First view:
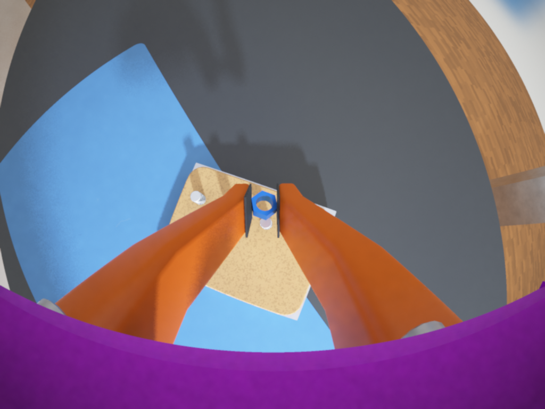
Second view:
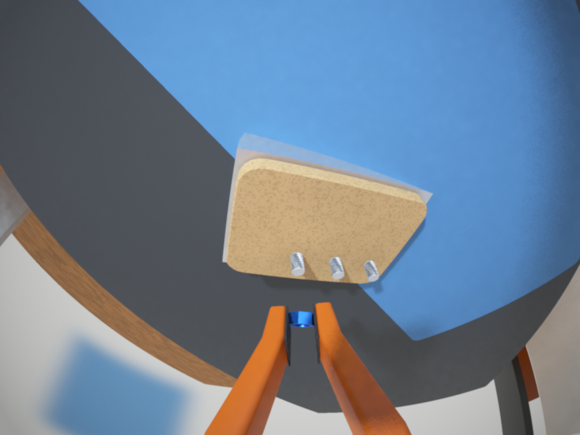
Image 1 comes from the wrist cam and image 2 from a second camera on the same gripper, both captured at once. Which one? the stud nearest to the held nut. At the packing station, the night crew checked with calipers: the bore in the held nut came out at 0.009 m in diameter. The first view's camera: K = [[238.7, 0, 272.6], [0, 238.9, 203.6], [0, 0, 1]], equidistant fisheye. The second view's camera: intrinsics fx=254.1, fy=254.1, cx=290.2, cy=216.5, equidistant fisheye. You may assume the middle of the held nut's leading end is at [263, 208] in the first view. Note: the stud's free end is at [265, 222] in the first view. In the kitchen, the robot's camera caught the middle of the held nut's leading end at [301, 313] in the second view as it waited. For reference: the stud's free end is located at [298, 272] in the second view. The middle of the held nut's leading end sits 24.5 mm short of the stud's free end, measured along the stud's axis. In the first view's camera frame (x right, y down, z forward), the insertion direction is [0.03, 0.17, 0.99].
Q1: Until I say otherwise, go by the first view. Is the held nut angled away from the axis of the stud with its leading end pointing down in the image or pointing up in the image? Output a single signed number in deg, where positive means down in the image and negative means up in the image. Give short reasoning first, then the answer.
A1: Leading end at [263, 208]
10 mm back along its center line: [265, 200]
If it were straight, that would be at [262, 204]
The difference has a component of 4.8 px up in the image
At about 1.93 px/mm, that's 4.8 / 1.93 = 2.5 mm
Its back end leans asin(2.5 / 10) = 14° that way, so its leading end points down in the image
=> 14
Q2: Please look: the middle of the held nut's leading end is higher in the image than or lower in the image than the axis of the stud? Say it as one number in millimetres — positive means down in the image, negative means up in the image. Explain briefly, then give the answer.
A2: Leading end at [263, 208], stud at [265, 222]
Gap along the axis ≈ 24.5 mm
Pushed straight on, it lands at [266, 213]
Its miss has a component of 8.6 px up in the image
Scale that way ≈ 1.53 px/mm
Offset = 8.6 / 1.53 = 5.6 mm
=> -5.6
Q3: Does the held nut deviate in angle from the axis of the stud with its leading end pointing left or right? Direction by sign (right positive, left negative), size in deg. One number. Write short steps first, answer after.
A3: Leading end at [263, 208]
10 mm back along its center line: [265, 200]
If it were straight, that would be at [262, 204]
The difference has a component of 2.7 px right
At about 1.95 px/mm, that's 2.7 / 1.95 = 1.4 mm
Its back end leans asin(1.4 / 10) = 8° that way, so its leading end points left
=> -8
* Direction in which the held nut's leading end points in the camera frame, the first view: [-0.11, 0.41, 0.91]
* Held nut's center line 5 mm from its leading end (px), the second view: [301, 322]
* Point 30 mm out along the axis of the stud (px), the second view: [302, 318]
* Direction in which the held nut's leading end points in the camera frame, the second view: [0.06, -0.84, 0.54]
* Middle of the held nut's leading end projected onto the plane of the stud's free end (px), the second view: [298, 277]
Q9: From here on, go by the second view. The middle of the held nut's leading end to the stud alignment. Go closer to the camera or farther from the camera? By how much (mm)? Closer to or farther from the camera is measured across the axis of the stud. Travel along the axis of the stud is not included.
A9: Closer, 5.6 mm
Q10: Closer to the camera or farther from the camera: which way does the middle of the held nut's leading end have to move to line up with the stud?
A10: Closer
